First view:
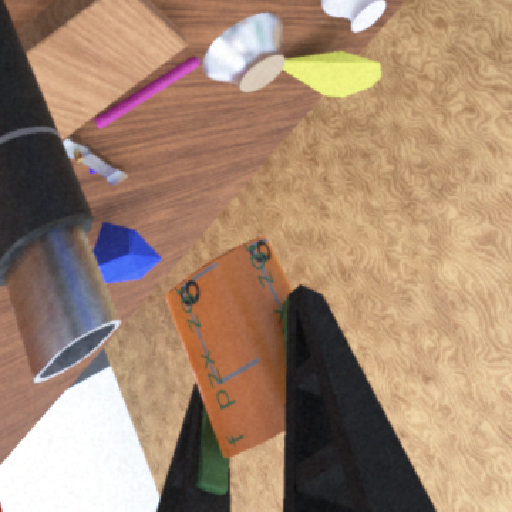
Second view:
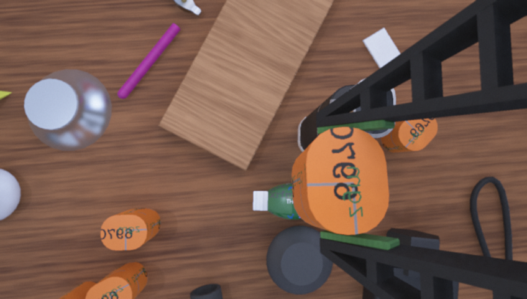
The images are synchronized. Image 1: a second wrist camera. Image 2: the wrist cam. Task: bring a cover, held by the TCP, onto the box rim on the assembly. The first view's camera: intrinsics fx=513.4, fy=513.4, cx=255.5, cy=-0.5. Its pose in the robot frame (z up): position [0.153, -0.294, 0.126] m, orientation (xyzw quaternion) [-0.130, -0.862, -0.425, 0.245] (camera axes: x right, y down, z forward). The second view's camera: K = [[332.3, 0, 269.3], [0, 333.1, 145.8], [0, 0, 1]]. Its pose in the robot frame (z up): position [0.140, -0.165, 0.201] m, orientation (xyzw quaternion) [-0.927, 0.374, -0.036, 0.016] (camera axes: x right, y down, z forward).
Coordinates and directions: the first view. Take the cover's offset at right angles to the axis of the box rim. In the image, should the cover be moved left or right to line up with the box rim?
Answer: Left

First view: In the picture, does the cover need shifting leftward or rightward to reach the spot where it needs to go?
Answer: It needs shifting leftward.

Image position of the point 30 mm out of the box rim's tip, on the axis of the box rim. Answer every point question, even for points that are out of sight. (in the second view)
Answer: (425, 83)

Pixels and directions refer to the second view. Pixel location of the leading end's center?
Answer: (321, 186)

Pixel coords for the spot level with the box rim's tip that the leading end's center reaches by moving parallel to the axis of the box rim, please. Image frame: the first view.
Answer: (210, 254)

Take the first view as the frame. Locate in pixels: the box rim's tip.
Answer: (78, 351)

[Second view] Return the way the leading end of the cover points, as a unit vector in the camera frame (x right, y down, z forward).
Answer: [-0.06, 0.18, 0.98]

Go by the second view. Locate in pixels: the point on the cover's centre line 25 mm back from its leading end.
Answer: (345, 179)

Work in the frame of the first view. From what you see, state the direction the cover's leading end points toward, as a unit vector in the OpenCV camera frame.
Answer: [-0.46, -0.75, 0.47]

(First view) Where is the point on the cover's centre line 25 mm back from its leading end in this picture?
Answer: (278, 411)

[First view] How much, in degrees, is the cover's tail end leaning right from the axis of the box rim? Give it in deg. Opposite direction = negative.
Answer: -4.3

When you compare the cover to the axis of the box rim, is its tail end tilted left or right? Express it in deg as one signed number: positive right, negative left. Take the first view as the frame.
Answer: -4.3

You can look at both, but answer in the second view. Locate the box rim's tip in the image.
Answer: (374, 107)

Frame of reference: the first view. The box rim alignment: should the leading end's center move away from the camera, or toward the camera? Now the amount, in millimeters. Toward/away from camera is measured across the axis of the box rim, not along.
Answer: Away, 8.3 mm

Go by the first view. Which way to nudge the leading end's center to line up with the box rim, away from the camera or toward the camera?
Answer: Away

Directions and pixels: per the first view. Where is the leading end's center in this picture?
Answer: (216, 265)

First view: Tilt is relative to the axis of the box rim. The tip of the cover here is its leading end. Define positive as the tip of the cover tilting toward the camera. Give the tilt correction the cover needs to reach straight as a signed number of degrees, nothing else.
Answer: -5.4

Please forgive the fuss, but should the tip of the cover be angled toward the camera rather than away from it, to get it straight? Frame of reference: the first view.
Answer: No

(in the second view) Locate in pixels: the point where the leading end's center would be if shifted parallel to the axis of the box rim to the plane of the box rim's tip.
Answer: (320, 185)

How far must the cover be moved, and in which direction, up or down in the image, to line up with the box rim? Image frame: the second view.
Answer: 20.1 mm up

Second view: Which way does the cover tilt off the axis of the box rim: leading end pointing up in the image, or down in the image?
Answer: Down
